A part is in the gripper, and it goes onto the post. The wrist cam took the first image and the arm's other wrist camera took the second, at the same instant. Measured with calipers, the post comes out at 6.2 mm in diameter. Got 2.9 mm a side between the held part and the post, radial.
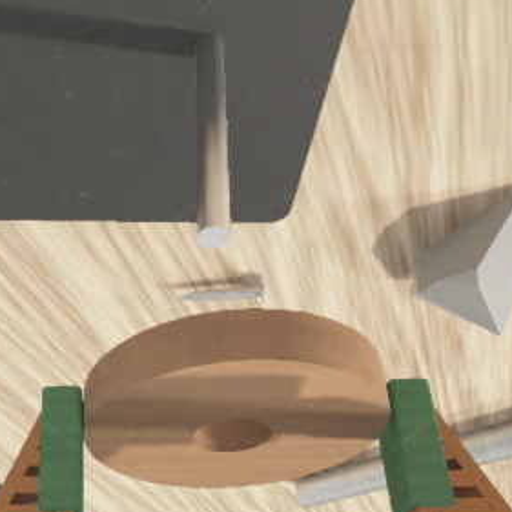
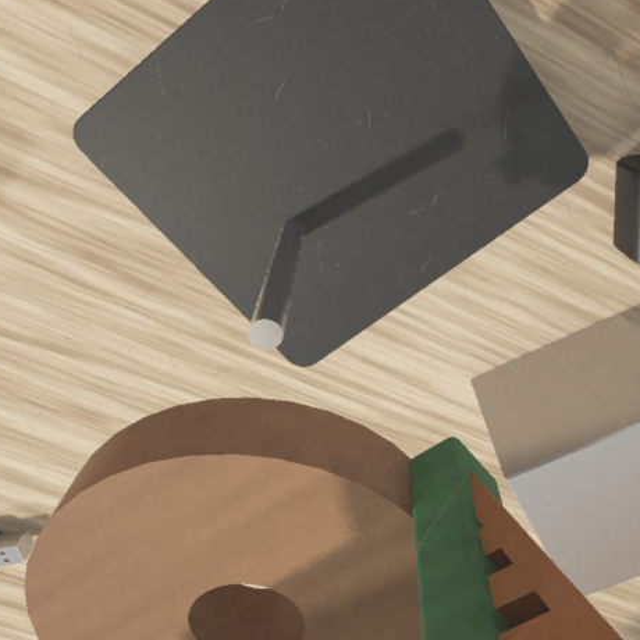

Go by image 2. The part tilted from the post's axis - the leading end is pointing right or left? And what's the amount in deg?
Right, 2 deg

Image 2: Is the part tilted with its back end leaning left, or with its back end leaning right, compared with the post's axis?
Left

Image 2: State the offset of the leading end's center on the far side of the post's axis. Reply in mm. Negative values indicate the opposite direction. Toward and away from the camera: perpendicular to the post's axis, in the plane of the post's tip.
+5.3

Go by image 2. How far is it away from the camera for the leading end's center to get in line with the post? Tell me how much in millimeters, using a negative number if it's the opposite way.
-5.3

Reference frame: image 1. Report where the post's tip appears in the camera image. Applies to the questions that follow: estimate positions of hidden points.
[213, 237]

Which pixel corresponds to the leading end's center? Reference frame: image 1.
[227, 390]

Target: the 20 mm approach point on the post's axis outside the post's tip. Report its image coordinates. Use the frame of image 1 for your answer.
[216, 327]

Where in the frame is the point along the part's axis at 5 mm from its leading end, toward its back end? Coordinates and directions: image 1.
[230, 419]

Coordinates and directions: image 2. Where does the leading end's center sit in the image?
[261, 553]

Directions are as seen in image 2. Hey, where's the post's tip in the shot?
[265, 334]

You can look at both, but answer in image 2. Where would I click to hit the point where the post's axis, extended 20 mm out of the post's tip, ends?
[245, 410]

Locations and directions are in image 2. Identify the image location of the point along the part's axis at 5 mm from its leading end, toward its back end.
[252, 596]

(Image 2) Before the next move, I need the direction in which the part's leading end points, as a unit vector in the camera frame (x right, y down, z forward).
[0.02, -0.36, 0.93]

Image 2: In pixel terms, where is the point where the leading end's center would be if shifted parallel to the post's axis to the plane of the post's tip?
[291, 365]

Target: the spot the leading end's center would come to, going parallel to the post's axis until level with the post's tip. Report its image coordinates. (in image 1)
[222, 208]

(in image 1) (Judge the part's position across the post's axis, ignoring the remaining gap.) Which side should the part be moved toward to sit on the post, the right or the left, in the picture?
left

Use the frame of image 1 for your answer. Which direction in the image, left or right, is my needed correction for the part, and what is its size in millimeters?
Left, 1.6 mm
